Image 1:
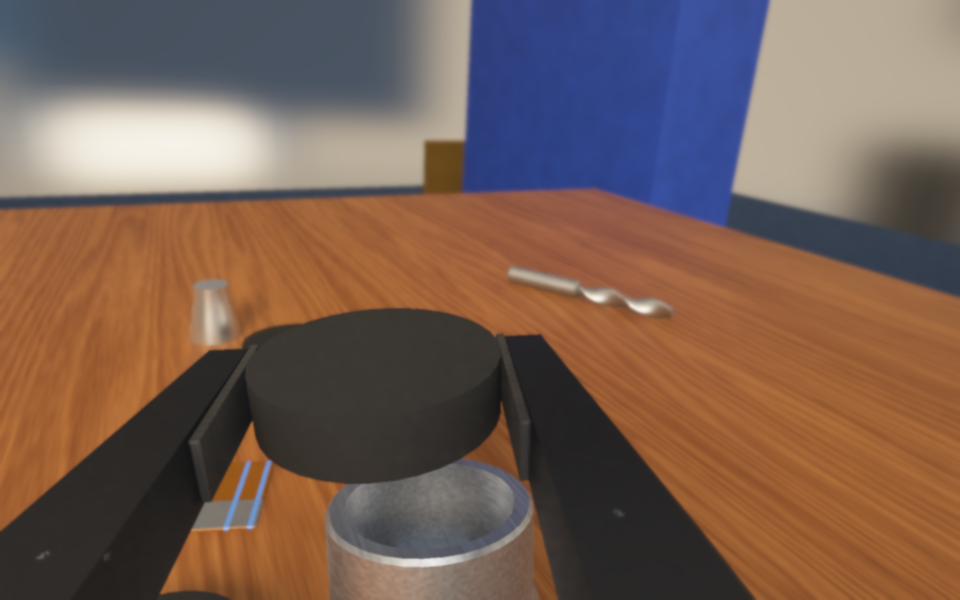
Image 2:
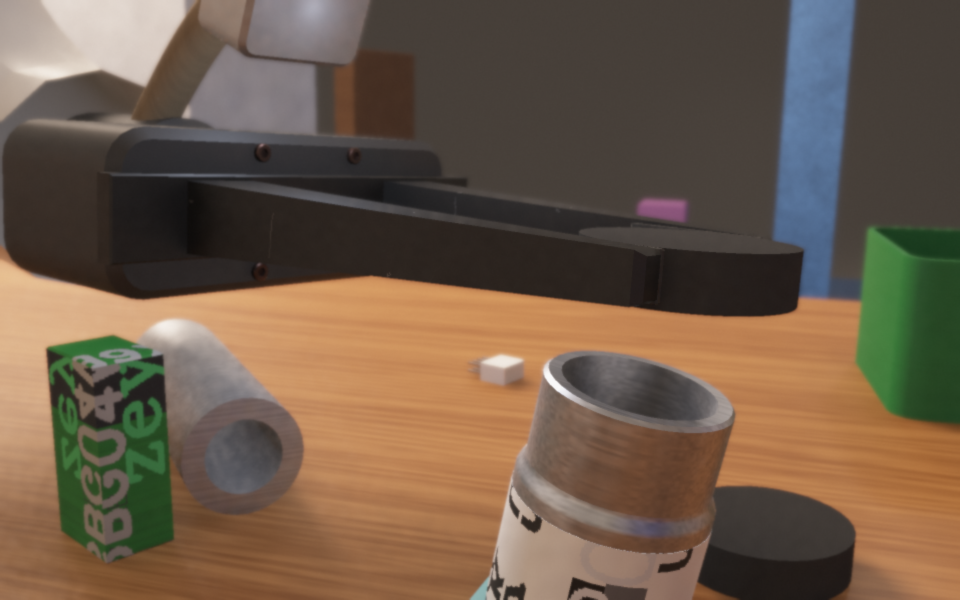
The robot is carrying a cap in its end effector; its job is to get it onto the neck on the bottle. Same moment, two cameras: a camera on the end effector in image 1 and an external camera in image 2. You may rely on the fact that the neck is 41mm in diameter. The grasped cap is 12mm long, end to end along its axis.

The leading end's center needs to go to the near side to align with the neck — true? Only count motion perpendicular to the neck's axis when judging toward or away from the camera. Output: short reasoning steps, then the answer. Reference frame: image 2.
Image 2: leading end at [683, 296], neck at [639, 385]
Image 1: leading end at [381, 409], neck at [430, 500]
Let g be the gap along the axis, d the offset away from image 2's camera, and s the offset to the right in image 2
s ≈ 4.2 mm
In image 2 it looks 20.6 mm out along the axis: 0.95 g + 0.33 d = 20.6
In image 1 it looks -8.8 mm across the axis (right is positive): -0.91 d - 0.41 s = -8.8
Solving: g = 19.0 mm, d = 7.8 mm
=> yes

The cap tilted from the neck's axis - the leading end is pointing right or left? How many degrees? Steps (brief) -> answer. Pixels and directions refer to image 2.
Leading end at [683, 296]
10 mm back along its center line: [688, 249]
If it were straight, that would be at [695, 251]
The difference has a component of 7.5 px left
At about 4.86 px/mm, that's 7.5 / 4.86 = 1.5 mm
Its rear end leans asin(1.5 / 10) = 9° that way, so its leading end points right
=> 9° right

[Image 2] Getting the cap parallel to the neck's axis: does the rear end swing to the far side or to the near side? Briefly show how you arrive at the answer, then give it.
Leading end at [683, 296]
10 mm back along its center line: [688, 249]
If it were straight, that would be at [695, 251]
The difference has a component of 0.8 px to the far side
At about 0.89 px/mm, that's 0.8 / 0.89 = 0.9 mm
Its rear end leans asin(0.9 / 10) = 5° that way, so its leading end points to the near side
=> near side
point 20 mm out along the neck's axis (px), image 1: [427, 404]
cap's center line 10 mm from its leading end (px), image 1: [377, 362]
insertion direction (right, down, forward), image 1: [0.01, 0.98, 0.18]
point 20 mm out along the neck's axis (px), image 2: [662, 296]
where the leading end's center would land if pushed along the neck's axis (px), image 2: [662, 379]
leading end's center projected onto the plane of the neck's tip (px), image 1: [385, 501]

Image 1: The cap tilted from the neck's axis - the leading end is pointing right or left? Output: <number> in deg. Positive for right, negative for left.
1

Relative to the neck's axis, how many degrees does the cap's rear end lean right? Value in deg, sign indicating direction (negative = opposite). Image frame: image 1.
-1

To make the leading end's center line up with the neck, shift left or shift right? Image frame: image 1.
right

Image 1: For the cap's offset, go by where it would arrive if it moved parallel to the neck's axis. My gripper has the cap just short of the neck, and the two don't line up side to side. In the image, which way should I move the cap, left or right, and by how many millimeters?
Right, 8.8 mm
